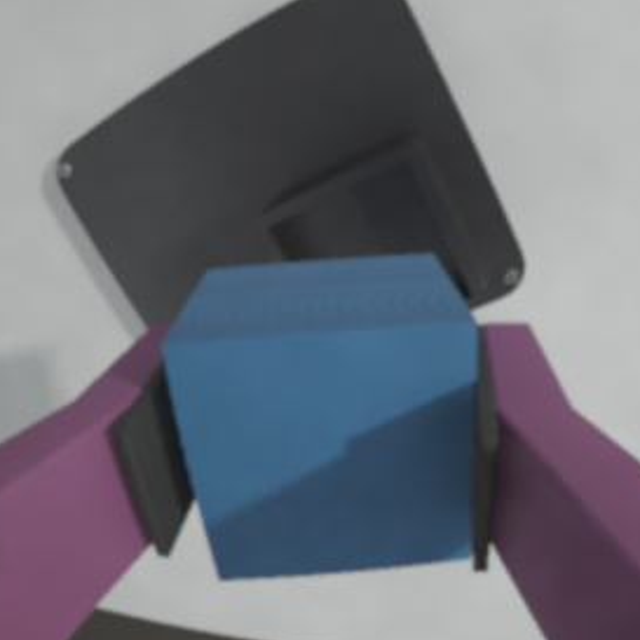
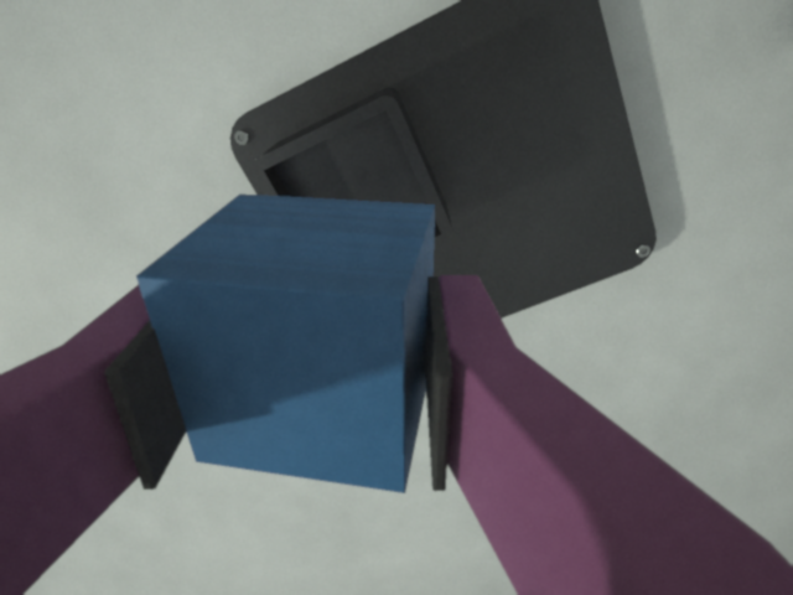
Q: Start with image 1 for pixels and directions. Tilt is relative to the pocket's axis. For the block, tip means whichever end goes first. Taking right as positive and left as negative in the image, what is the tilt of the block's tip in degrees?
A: -8°
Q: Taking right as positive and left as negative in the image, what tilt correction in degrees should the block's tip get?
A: 8°
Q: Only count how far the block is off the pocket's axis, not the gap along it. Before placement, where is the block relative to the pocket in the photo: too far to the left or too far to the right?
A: It's too far to the left.
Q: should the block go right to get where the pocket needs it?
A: yes
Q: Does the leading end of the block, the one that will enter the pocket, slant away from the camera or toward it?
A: away
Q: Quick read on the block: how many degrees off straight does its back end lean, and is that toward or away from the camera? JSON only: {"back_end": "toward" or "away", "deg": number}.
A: {"back_end": "toward", "deg": 8}
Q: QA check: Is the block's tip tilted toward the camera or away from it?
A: The tip is tilted 8° away from the camera.
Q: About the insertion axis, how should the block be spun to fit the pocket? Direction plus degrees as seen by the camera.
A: CCW 25°
